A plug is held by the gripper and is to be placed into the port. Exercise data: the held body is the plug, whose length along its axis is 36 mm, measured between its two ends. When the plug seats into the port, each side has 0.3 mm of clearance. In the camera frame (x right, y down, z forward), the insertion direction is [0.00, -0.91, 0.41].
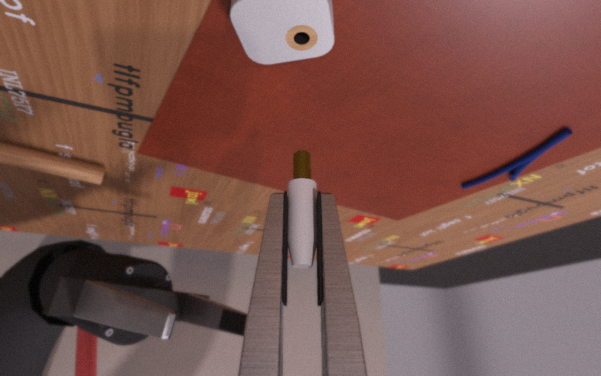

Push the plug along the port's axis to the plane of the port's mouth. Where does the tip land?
x=301, y=38
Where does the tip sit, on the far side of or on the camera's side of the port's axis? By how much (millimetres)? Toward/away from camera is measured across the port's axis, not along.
0.0 mm
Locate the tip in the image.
x=302, y=153
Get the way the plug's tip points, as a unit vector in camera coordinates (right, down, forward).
[0.00, -0.91, 0.41]
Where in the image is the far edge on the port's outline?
x=301, y=44
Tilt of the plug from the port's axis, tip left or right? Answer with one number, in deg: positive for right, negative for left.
0
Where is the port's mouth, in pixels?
x=301, y=38
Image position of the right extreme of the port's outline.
x=309, y=38
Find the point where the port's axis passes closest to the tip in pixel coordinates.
x=302, y=152
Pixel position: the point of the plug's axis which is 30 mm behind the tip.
x=302, y=245
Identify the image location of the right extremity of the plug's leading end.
x=308, y=153
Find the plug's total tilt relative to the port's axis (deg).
0°
